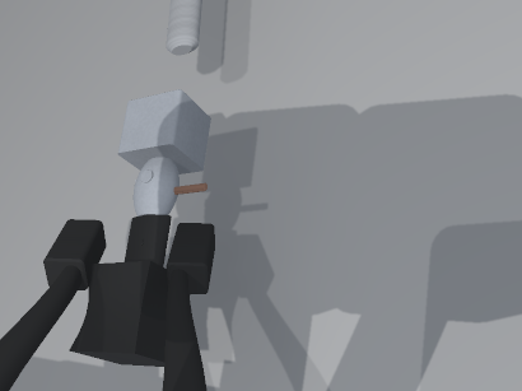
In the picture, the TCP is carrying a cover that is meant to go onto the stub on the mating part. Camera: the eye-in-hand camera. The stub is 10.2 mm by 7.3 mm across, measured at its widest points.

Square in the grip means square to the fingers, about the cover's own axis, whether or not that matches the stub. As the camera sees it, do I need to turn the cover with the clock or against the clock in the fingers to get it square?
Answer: with
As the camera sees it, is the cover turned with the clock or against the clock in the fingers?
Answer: against
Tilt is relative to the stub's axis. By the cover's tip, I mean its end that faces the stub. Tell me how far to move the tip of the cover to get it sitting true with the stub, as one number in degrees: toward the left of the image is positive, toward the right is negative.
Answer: 4°
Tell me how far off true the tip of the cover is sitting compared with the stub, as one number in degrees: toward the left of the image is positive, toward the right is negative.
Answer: -4°
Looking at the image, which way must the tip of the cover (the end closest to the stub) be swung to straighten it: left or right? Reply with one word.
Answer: left
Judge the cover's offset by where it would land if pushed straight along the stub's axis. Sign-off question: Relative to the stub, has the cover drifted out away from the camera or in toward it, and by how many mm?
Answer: In toward the camera, 3.5 mm
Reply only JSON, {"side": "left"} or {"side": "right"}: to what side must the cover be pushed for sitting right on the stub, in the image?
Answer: {"side": "right"}
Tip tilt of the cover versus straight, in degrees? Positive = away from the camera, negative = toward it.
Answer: -3°
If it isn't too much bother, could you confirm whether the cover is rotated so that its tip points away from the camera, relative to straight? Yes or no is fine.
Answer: No
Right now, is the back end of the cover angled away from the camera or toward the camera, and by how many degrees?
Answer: Away from the camera, 3 degrees
